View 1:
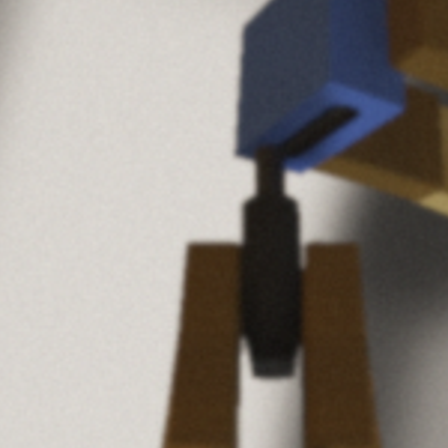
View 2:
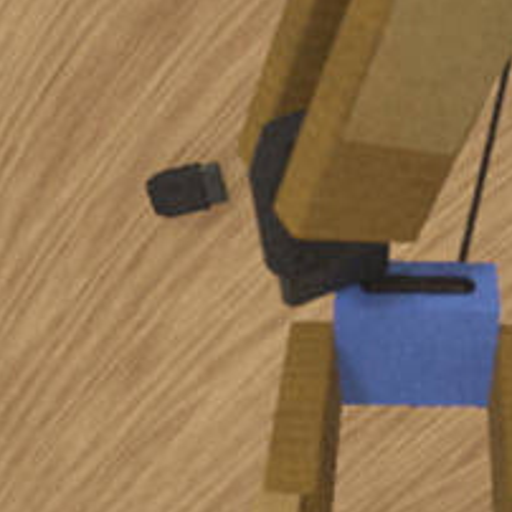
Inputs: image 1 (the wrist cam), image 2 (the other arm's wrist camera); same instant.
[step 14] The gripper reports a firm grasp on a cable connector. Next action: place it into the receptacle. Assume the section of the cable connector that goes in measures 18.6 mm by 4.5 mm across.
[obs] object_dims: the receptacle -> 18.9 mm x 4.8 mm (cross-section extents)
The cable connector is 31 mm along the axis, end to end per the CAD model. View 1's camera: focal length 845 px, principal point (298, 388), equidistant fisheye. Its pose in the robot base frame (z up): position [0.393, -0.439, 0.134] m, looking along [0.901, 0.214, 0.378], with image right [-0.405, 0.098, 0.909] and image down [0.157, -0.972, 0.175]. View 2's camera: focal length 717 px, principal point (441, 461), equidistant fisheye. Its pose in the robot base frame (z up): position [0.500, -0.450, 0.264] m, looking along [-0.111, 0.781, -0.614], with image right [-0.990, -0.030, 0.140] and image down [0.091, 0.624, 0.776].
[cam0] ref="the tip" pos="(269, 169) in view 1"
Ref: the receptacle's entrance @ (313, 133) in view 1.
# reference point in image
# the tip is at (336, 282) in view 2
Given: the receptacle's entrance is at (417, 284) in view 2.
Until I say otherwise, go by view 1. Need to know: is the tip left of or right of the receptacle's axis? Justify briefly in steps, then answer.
Tip at (269, 169), receptacle at (313, 133)
Gap along the axis ≈ 0.5 mm
Pushed straight in, it lands at (269, 166)
Its miss has a component of 43.0 px left
Scale that way ≈ 6.89 px/mm
Offset = 43.0 / 6.89 = 6.2 mm
So: left
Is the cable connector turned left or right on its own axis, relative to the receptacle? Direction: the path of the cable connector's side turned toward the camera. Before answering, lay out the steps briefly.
Across its tip, its midline runs from (254, 169) to (284, 169)
Matched to the receptacle, that would run from (256, 166) to (282, 172)
So it's rolled about 30° left
So: left
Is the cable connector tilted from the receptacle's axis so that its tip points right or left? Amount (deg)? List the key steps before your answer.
Tip at (269, 169)
30 mm back along its center line: (273, 364)
If it were straight, that would be at (262, 362)
The difference has a component of 10.6 px right
At about 7.04 px/mm, that's 10.6 / 7.04 = 1.5 mm
Its back end leans asin(1.5 / 30) = 3° that way, so its tip points left
So: left, 3 deg
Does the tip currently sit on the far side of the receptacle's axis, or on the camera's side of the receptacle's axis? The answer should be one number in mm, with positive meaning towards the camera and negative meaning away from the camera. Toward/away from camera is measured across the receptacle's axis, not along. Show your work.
View 1: tip at (269, 169), receptacle at (313, 133)
View 2: tip at (336, 282), receptacle at (417, 284)
Let g be the gap along the axis, d the offset away from view 1's camera, and s the offset to the right in view 1
s ≈ -6.2 mm
In view 1 it looks 5.6 mm out along the axis: 0.88 g + 0.47 d + 0.01 s = 5.6
In view 2 it looks -12.9 mm across the axis (right is positive): -0.86 d + 0.5 s = -12.9
Solving: g = 0.3 mm, d = 11.4 mm
So: -11.4
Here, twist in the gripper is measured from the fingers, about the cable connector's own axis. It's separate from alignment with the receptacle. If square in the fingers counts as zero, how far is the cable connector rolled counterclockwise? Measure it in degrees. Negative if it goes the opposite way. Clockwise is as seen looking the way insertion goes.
0
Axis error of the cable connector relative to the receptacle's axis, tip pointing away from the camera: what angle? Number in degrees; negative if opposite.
-2
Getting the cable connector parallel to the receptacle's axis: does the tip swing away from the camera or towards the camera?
away
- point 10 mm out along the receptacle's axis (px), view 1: (312, 198)
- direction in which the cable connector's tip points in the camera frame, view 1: [-0.02, -0.99, 0.16]
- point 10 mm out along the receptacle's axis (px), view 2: (418, 235)
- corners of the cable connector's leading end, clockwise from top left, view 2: (277, 294), (381, 255), (394, 271), (288, 312)
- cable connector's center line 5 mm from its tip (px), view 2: (334, 259)
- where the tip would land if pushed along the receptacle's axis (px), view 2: (336, 284)
